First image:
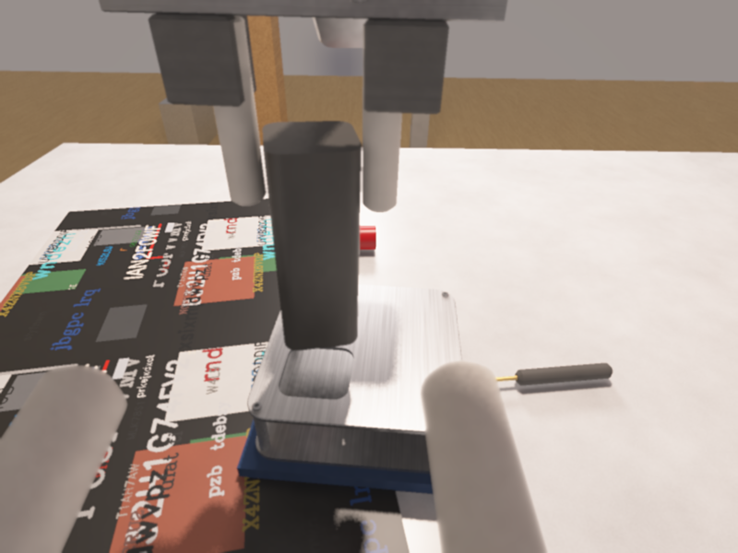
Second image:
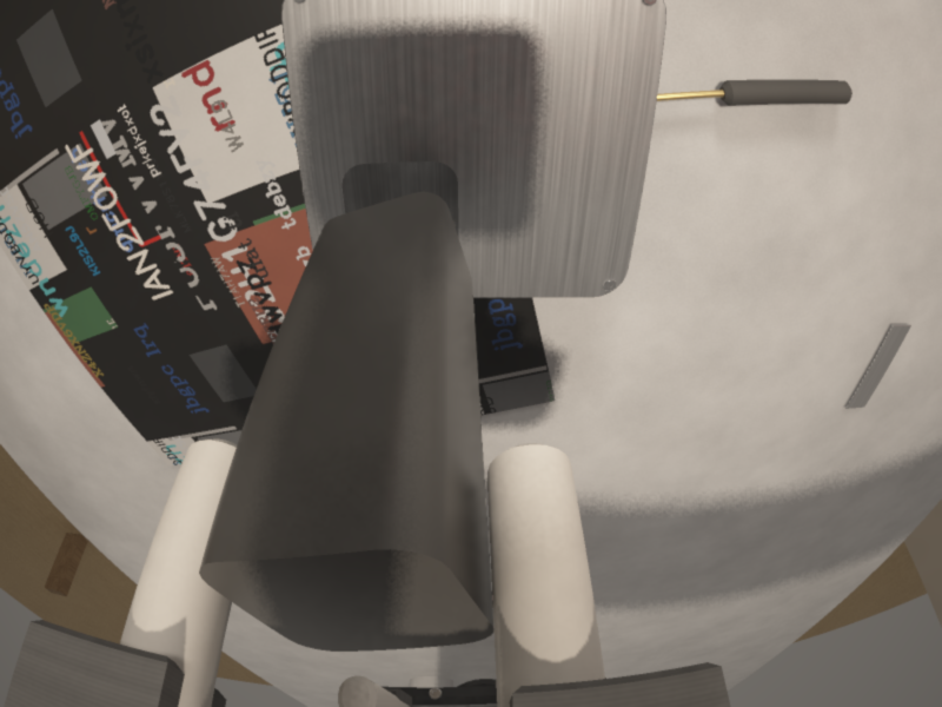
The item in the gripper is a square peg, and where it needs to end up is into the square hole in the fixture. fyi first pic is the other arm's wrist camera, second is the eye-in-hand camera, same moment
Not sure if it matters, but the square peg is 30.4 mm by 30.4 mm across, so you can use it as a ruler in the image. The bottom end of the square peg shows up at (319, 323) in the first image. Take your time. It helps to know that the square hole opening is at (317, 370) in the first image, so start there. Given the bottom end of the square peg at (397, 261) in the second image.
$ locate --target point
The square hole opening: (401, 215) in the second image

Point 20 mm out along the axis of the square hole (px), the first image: (315, 339)
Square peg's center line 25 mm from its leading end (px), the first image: (317, 276)
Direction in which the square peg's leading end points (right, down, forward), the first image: [-0.03, 0.81, 0.59]
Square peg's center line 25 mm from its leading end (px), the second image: (387, 327)
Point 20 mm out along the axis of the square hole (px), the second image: (393, 250)
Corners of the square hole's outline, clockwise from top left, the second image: (339, 165), (458, 161), (458, 263), (352, 265)
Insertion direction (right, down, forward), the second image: [-0.02, -0.64, 0.77]
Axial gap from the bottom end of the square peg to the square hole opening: 28 mm
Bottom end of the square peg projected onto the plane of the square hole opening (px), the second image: (408, 210)
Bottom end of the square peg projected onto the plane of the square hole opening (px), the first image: (322, 368)
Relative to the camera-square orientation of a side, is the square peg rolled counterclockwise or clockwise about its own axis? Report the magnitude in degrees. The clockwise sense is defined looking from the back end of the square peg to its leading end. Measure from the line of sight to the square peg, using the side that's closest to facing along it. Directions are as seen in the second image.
Counterclockwise, 28°
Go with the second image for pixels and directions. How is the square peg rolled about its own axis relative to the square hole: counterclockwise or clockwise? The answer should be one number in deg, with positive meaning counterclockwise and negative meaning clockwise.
15
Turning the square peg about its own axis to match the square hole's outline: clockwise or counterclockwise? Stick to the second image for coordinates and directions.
Clockwise
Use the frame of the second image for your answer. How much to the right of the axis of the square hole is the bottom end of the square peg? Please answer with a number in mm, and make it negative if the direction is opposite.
2
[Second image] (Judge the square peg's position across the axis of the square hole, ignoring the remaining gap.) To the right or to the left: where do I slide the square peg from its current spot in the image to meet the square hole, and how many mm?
To the left, 2 mm
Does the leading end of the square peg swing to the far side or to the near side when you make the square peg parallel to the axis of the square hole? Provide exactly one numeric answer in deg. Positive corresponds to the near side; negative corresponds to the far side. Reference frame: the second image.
0
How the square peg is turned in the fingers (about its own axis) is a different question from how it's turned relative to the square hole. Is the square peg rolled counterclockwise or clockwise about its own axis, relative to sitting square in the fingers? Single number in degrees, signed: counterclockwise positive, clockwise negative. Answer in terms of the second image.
15
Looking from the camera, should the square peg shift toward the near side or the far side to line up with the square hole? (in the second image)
Far side
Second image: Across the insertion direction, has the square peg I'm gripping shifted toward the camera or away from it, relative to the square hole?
It has shifted toward the camera.
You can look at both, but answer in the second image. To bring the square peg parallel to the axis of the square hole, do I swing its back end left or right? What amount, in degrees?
Left, 1°
